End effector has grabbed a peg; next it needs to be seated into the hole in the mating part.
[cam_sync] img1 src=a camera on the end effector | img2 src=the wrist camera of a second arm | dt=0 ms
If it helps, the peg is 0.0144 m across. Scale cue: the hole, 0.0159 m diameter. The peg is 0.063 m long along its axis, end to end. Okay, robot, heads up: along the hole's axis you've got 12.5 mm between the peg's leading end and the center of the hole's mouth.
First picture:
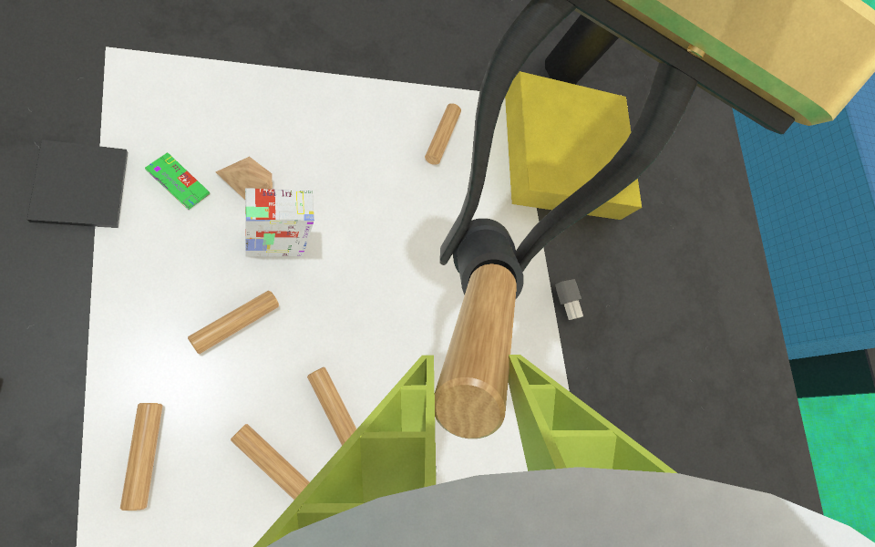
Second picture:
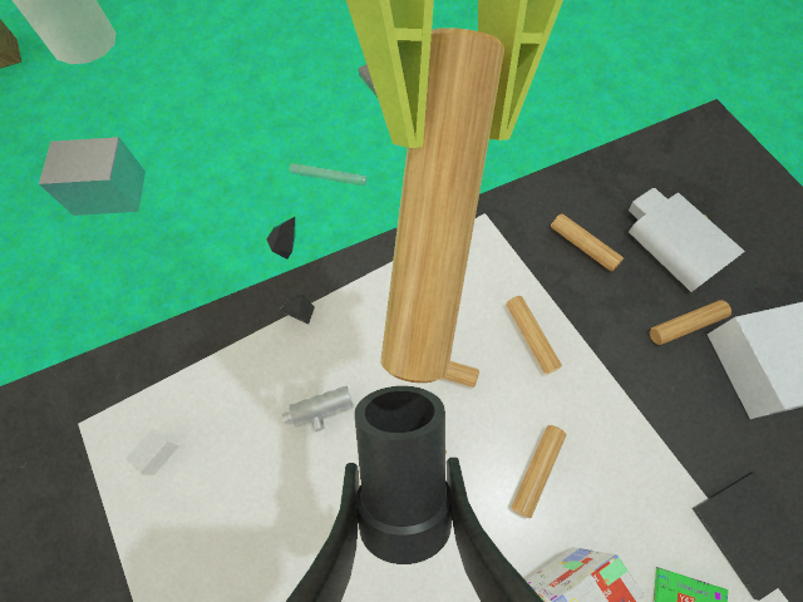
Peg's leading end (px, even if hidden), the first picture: [492, 285]
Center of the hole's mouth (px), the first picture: [492, 281]
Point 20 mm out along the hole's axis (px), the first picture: [500, 308]
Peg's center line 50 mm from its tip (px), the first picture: [474, 376]
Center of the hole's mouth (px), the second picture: [399, 410]
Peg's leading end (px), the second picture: [413, 369]
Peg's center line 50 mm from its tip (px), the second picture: [451, 116]
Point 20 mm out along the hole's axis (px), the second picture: [395, 331]
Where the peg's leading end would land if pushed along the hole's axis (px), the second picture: [415, 417]
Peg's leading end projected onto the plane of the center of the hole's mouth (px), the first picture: [488, 269]

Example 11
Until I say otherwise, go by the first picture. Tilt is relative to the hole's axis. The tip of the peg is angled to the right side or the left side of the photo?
It is angled to the right side.

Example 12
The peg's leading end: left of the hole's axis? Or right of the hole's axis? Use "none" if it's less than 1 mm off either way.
none

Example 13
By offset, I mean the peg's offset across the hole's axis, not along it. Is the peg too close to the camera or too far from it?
Too close

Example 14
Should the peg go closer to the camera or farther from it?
Farther
